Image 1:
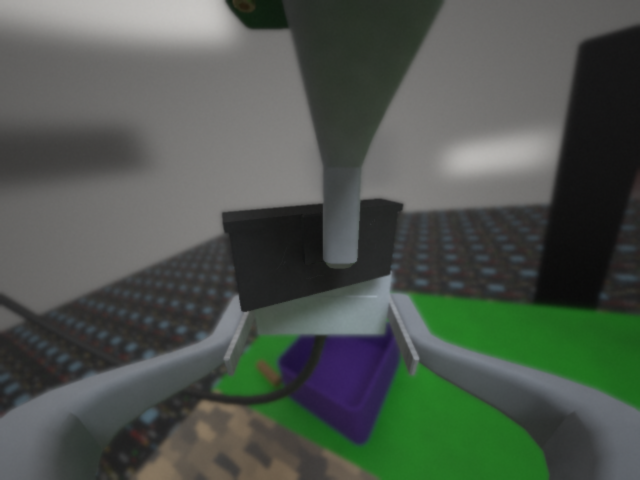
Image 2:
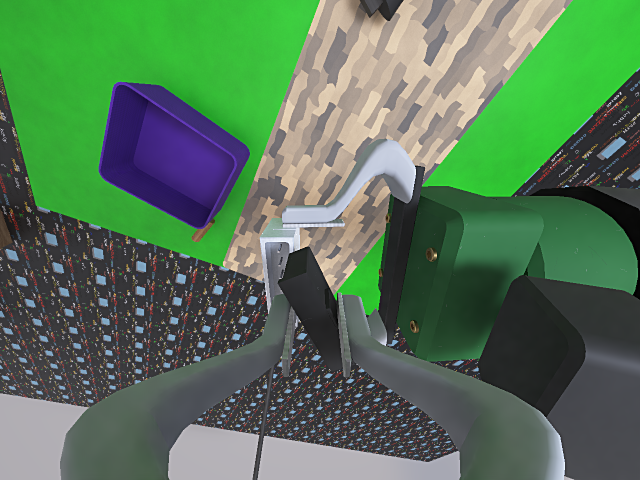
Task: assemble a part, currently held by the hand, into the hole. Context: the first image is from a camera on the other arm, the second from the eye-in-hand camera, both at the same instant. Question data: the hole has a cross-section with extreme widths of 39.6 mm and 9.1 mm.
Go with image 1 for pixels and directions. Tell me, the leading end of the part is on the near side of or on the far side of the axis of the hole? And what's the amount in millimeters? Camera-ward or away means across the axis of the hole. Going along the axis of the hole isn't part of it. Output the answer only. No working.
near side, 15.8 mm

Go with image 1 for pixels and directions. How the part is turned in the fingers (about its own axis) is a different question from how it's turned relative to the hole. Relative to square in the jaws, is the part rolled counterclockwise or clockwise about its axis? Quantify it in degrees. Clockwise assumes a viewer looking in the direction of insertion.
counterclockwise, 24 deg

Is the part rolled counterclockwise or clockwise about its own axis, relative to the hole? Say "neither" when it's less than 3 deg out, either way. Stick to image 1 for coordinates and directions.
counterclockwise

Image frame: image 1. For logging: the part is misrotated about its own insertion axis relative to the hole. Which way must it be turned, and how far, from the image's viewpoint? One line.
clockwise 24 degrees

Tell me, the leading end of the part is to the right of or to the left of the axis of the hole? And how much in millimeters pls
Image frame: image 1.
left, 0.2 mm

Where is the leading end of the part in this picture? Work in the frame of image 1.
[320, 283]

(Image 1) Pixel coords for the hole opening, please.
[320, 262]

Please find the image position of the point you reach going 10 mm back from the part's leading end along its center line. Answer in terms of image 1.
[319, 247]

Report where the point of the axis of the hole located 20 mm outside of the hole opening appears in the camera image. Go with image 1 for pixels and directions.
[320, 201]

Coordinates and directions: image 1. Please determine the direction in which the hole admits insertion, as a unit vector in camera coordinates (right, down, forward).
[0.01, 0.94, 0.34]

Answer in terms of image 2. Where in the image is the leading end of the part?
[319, 290]

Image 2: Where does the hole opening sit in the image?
[280, 286]

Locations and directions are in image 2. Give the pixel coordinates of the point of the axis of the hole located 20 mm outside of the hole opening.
[270, 324]

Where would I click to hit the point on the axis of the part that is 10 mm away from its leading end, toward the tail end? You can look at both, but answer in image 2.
[319, 307]

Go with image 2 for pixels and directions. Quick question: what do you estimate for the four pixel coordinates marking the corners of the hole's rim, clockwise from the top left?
[264, 242], [289, 242], [293, 324], [273, 324]

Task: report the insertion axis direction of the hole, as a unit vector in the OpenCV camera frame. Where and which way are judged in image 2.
[0.00, -0.40, 0.92]

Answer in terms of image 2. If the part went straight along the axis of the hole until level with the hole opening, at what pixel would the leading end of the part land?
[319, 287]

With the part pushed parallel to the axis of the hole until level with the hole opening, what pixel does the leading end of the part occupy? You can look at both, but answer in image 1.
[320, 289]
